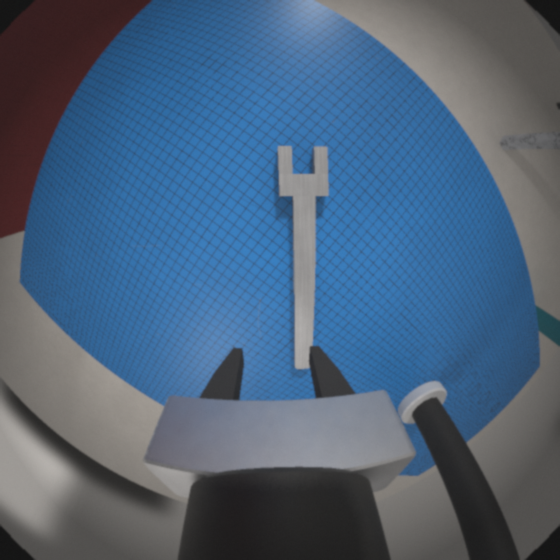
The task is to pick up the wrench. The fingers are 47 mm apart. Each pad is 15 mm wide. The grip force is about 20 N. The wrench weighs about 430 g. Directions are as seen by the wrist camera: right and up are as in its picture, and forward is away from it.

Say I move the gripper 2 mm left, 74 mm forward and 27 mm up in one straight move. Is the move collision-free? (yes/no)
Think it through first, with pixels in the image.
Path of the gripper's tip: (276, 355) to (275, 305)
Height above the table: 80 mm to 2 mm
After 70 mm, a finger hits the wrench at (303, 303).
Answer: no
